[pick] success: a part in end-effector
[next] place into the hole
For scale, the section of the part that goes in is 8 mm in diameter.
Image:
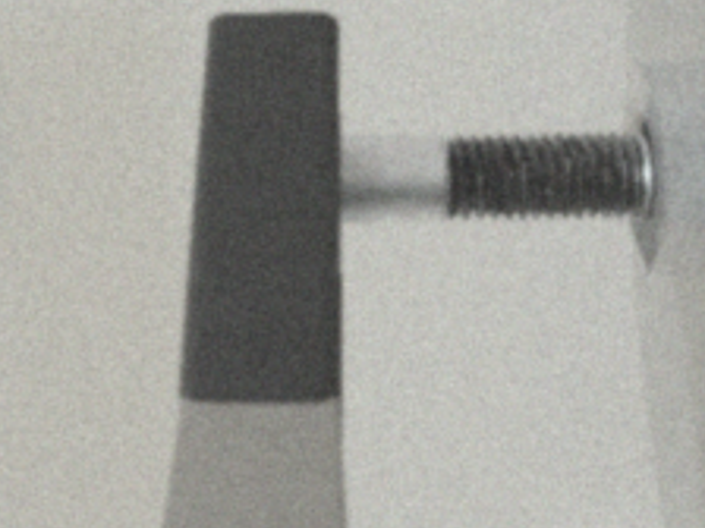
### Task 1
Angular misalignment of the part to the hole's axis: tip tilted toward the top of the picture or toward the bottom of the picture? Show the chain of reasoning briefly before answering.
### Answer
Tip at (640, 175)
20 mm back along its center line: (422, 177)
If it were straight, that would be at (422, 189)
The difference has a component of 11.7 px toward the top of the picture
At about 11.22 px/mm, that's 11.7 / 11.22 = 1.0 mm
Its back end leans asin(1.0 / 20) = 3° that way, so its tip points toward the bottom of the picture
So: down
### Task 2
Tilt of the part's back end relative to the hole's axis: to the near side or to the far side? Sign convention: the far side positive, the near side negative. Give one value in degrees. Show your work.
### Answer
If it were straight, the part would be seen about 78° from end-on
It's seen about 73° from end-on
Its back end leans 78 - 73 = 5° to the near side, so its tip points to the far side
So: -5
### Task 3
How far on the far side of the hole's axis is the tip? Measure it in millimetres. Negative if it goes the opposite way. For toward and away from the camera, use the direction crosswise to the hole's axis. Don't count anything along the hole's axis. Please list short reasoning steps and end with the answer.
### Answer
Tip at (640, 175), hole at (642, 169)
Gap along the axis ≈ 0.5 mm
Pushed straight in, it lands at (646, 174)
Its miss has a component of 3.1 px to the near side
Scale that way ≈ 2.22 px/mm
Offset = 3.1 / 2.22 = 1.4 mm
So: -1.4
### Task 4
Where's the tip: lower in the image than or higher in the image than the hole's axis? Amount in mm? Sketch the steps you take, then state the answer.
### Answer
Tip at (640, 175), hole at (642, 169)
Gap along the axis ≈ 0.5 mm
Pushed straight in, it lands at (646, 174)
Its miss has a component of 5.6 px toward the bottom of the picture
Scale that way ≈ 10.98 px/mm
Offset = 5.6 / 10.98 = 0.5 mm
So: 0.5 mm lower
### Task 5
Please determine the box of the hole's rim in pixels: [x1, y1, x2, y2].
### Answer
[632, 119, 654, 219]
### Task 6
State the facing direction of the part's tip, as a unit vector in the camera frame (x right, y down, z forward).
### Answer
[1.00, -0.01, -0.05]
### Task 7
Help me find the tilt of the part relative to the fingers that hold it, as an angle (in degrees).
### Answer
90
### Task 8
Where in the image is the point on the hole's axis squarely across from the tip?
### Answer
(637, 169)
